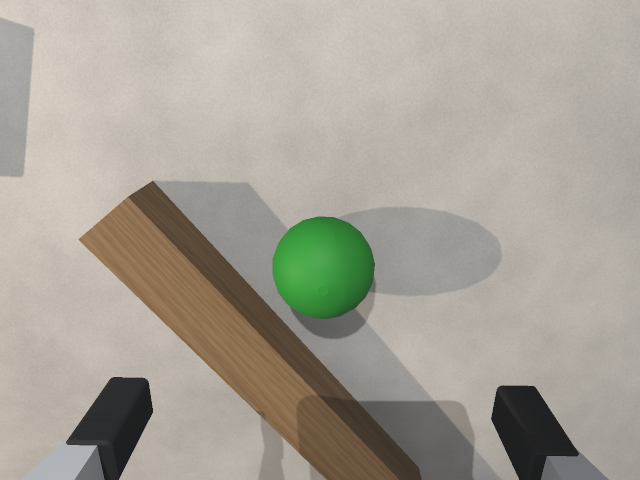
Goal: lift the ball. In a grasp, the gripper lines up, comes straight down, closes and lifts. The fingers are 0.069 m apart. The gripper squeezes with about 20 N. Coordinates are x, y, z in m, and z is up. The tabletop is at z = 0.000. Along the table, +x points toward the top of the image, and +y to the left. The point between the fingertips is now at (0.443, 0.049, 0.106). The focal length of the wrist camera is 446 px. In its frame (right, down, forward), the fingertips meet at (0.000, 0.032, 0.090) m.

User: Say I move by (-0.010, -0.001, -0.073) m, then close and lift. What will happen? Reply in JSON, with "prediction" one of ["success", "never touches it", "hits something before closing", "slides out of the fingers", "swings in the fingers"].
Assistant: {"prediction": "slides out of the fingers"}

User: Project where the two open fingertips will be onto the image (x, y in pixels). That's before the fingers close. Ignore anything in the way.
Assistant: (231, 280) and (420, 284)

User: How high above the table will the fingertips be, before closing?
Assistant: 0.033 m

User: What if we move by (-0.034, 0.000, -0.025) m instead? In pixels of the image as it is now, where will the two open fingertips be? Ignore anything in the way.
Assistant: (200, 433) and (445, 438)

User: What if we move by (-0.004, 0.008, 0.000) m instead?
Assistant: (113, 410) and (448, 418)

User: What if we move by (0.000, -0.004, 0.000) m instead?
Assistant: (170, 395) and (511, 402)

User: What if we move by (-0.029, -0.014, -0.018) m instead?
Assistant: (243, 438) and (505, 443)

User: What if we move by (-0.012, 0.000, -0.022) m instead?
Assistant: (188, 374) and (456, 380)

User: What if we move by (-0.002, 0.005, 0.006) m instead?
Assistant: (114, 424) and (476, 432)
